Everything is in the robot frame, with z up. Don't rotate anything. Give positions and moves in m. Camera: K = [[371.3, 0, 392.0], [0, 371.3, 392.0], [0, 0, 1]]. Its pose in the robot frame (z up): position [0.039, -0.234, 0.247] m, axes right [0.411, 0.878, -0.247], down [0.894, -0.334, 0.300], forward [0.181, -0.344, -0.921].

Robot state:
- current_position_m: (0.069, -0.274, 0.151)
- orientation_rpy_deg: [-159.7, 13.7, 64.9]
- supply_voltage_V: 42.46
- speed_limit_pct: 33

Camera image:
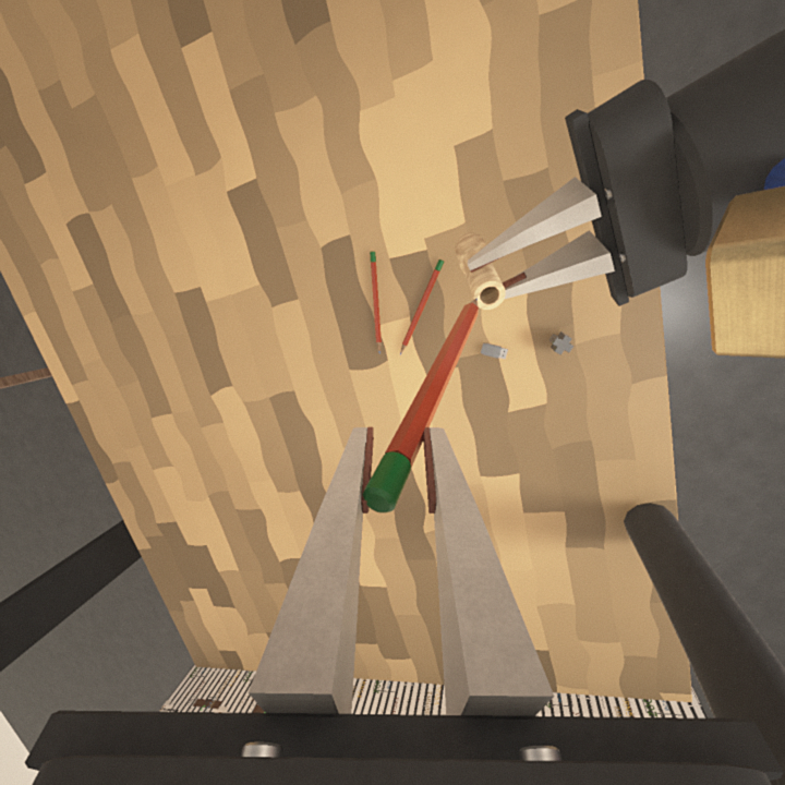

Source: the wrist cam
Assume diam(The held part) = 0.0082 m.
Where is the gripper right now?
(0.069, -0.274, 0.151)
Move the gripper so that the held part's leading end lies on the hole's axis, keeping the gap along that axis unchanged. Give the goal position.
(0.070, -0.267, 0.150)
